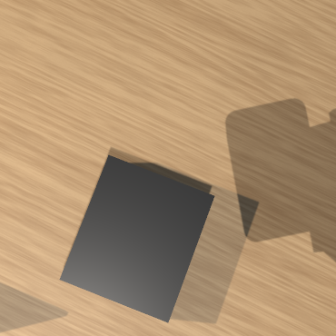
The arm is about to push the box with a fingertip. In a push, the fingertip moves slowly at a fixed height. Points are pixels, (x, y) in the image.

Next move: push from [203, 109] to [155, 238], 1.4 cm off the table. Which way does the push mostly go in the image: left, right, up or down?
down

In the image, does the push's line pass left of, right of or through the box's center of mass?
Right of it

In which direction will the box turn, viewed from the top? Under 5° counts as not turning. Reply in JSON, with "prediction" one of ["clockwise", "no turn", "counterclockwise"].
{"prediction": "clockwise"}
